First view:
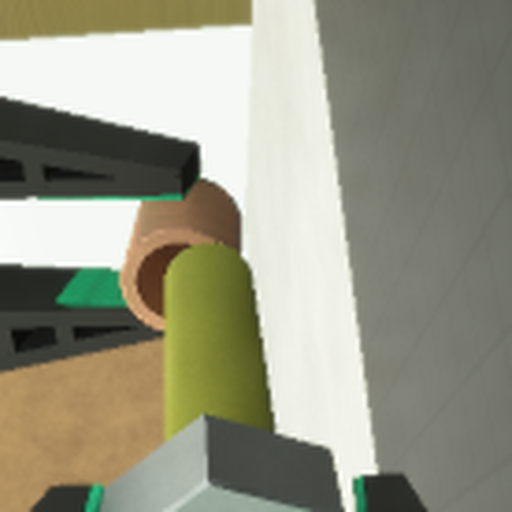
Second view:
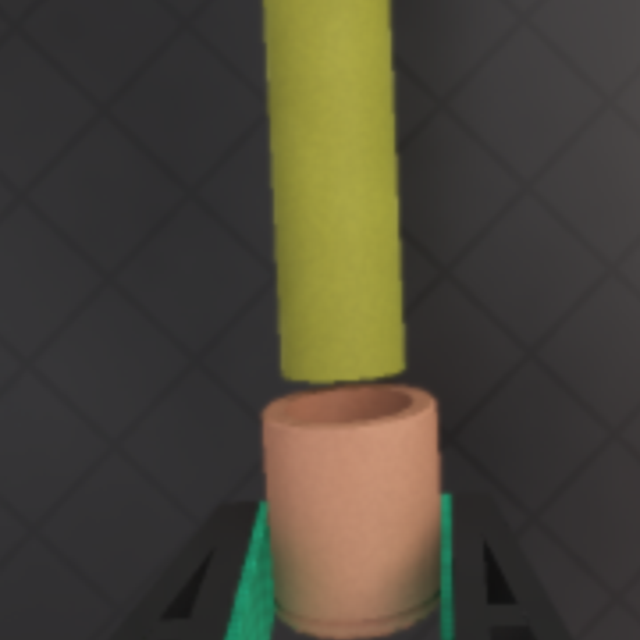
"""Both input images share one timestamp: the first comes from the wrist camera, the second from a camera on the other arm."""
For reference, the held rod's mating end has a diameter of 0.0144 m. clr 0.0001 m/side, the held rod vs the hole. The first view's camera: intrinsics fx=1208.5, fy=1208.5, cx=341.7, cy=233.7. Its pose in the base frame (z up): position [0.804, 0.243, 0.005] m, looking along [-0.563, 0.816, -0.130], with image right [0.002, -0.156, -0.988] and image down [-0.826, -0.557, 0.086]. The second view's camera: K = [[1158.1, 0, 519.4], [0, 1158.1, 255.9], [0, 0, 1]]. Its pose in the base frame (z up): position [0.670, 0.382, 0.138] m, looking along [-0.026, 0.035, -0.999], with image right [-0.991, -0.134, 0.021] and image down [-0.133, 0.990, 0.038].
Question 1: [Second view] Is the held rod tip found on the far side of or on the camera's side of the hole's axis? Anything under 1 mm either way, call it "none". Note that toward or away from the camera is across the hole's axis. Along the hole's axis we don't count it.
Far side

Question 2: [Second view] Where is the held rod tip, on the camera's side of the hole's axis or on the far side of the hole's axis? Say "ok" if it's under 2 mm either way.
Far side

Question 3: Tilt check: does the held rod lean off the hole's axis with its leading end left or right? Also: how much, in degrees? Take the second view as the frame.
Left, 1 degree

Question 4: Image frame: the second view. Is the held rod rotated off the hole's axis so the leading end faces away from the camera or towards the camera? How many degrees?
Towards, 5 degrees

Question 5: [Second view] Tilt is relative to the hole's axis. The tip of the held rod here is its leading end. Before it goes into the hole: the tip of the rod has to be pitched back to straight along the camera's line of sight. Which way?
Away from the lens
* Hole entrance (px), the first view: x=180, y=282
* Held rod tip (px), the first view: x=209, y=282
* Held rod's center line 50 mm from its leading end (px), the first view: x=223, y=459
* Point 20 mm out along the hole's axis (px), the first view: x=170, y=342
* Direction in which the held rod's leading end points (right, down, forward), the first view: [-0.13, -0.41, 0.90]
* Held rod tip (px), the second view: x=343, y=371
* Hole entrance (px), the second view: x=349, y=404
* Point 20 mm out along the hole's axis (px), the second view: x=340, y=231
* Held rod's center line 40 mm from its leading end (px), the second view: x=328, y=30
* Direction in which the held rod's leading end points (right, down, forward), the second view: [0.04, 1.00, 0.06]
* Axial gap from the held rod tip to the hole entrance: 2.8 mm
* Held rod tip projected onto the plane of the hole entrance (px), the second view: x=344, y=393
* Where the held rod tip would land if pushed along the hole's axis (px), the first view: x=210, y=275

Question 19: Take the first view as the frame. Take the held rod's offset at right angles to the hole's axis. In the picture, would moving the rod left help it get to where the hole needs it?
Yes

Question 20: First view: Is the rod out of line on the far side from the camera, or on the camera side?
On the camera side, 2.1 mm.
